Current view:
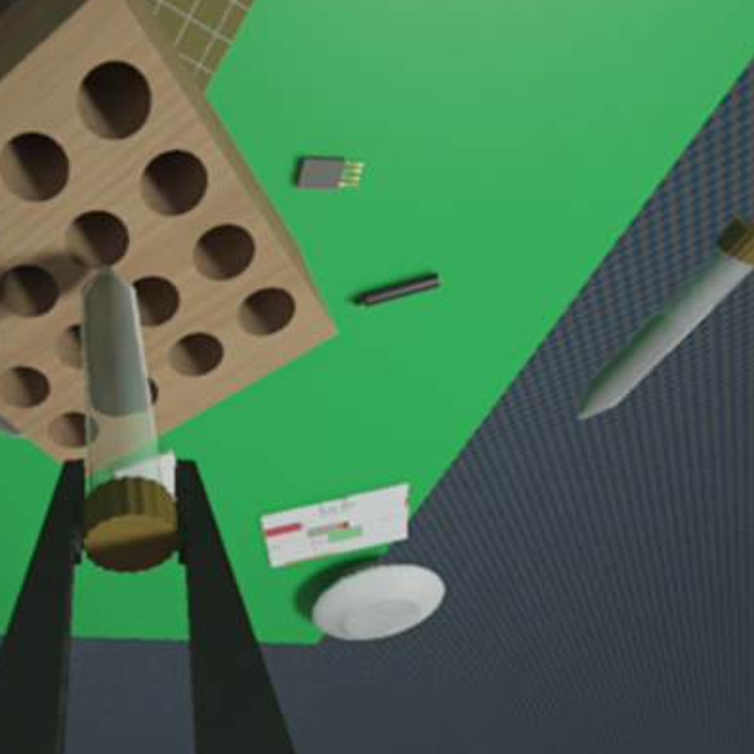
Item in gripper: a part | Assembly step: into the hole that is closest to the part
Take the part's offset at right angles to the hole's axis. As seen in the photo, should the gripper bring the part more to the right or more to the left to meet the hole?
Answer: It should bring it more to the left.
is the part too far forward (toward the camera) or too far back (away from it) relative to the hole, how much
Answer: too far back, 6.7 mm
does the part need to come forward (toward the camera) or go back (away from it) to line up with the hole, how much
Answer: forward, 6.7 mm
